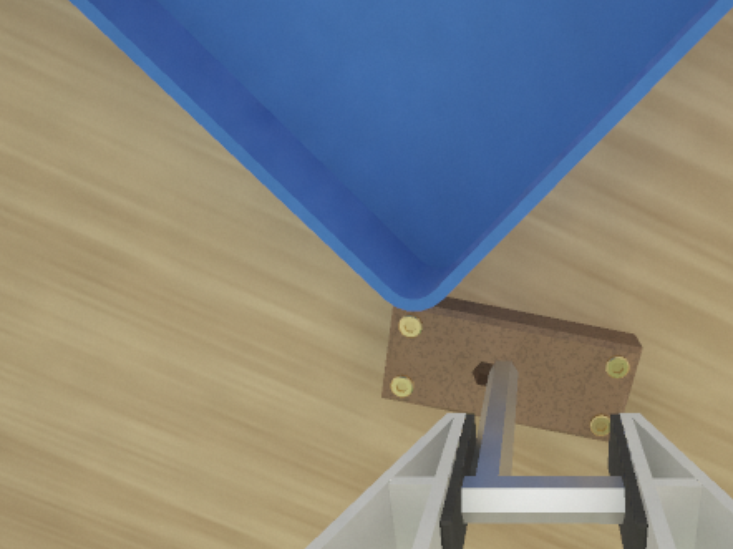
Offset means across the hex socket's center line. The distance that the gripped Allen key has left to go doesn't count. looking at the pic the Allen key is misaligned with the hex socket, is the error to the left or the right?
to the right
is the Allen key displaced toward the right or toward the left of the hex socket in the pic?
toward the right
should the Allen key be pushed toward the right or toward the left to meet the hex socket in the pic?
toward the left
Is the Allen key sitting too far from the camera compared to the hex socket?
No
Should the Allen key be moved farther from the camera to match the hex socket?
Yes
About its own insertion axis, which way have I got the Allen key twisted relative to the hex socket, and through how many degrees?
Counterclockwise, through 13 degrees.
